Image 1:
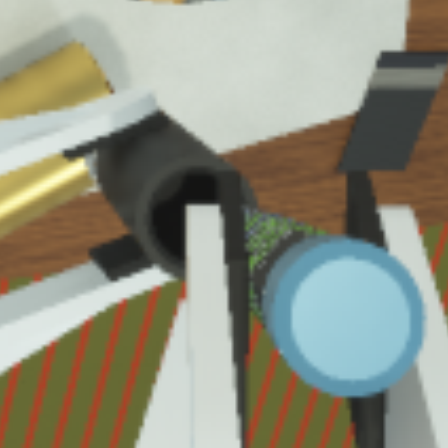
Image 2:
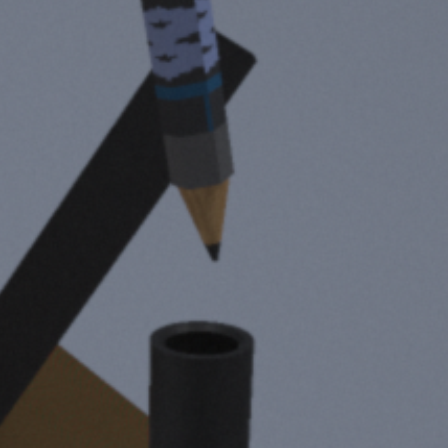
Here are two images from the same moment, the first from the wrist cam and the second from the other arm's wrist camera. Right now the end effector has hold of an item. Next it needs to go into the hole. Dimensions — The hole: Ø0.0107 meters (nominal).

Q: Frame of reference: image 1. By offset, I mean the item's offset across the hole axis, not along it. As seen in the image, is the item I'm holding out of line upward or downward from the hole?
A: downward
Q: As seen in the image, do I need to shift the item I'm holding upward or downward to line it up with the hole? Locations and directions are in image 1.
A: upward
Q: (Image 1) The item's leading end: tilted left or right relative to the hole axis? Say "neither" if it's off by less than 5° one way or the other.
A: Right
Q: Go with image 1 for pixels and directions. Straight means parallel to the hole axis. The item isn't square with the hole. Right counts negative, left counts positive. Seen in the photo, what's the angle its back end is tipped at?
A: 7.5°
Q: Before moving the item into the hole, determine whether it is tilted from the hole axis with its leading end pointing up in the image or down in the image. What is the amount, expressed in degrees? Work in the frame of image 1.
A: Down, 7.9°
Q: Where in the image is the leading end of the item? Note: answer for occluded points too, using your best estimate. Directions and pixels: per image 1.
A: [245, 240]
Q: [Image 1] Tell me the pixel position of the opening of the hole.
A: [197, 218]
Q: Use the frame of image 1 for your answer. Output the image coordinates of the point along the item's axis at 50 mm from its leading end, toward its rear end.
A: [275, 263]
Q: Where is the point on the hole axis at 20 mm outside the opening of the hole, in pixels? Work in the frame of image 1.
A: [227, 249]
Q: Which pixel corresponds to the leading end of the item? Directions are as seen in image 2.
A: [215, 260]
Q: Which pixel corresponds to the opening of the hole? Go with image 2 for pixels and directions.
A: [201, 338]
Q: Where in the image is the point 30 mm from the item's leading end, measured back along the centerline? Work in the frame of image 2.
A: [183, 51]
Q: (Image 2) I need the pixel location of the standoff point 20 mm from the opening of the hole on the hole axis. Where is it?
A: [205, 204]
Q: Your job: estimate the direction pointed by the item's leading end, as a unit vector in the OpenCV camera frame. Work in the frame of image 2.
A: [0.22, 0.89, 0.40]
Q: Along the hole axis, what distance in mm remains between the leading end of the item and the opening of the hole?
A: 10.8 mm
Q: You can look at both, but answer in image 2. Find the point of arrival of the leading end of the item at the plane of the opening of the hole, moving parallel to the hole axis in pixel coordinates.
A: [212, 330]
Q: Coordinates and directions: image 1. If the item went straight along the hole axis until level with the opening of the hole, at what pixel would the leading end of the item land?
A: [228, 224]
